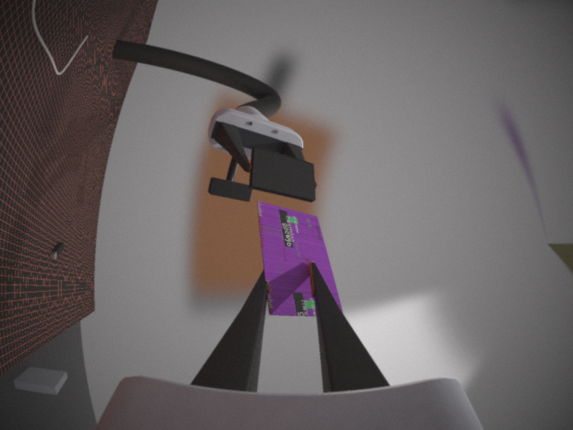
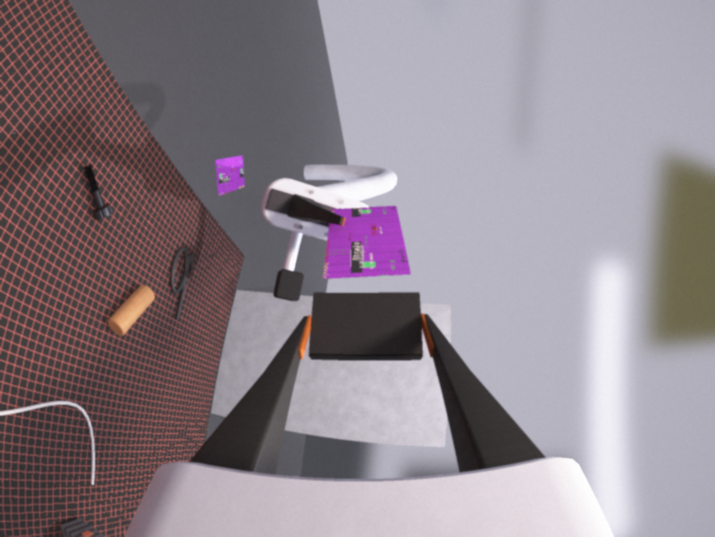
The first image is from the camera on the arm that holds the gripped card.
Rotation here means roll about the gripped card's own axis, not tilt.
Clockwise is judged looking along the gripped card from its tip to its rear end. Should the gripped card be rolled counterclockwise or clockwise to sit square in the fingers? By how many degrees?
Clockwise, 30°
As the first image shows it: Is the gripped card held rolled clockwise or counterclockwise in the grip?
Clockwise
